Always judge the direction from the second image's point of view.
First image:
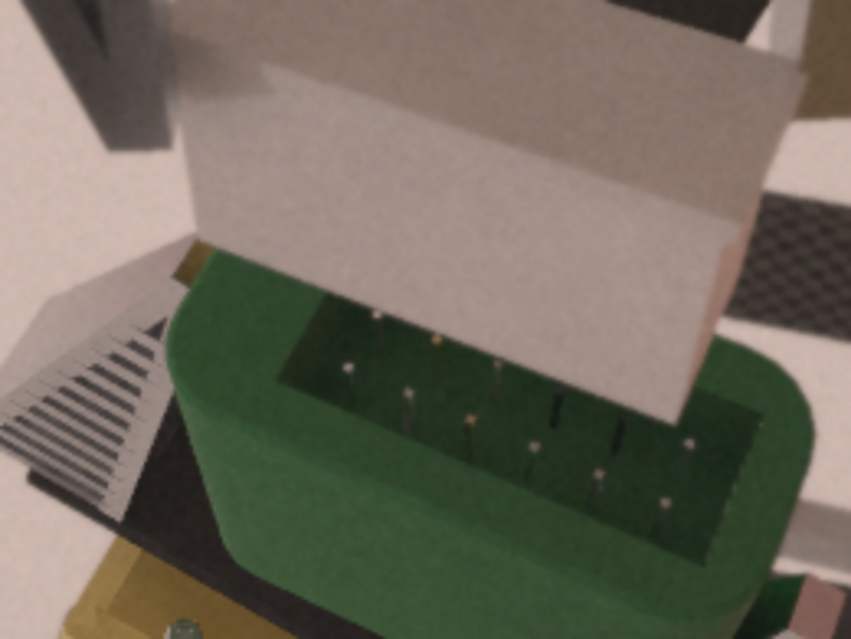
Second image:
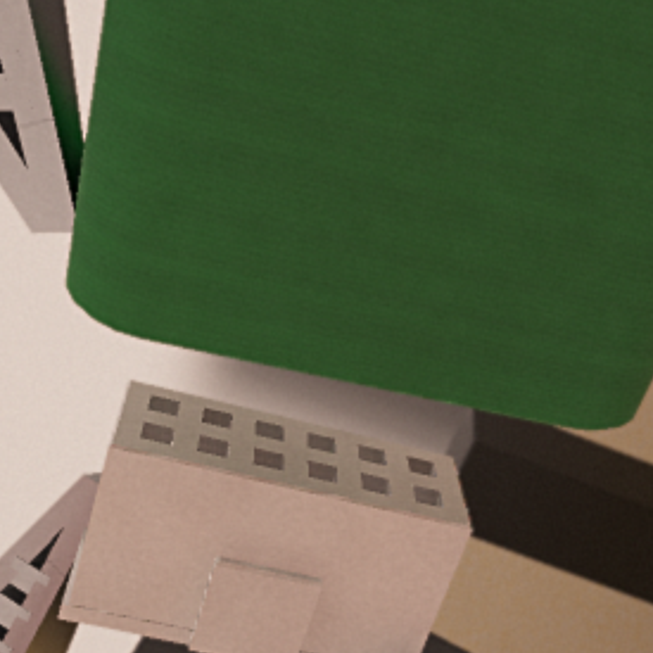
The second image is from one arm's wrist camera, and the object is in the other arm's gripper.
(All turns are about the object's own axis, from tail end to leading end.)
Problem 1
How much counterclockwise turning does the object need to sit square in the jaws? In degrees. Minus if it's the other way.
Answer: -28
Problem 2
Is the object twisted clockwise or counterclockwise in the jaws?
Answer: Counterclockwise
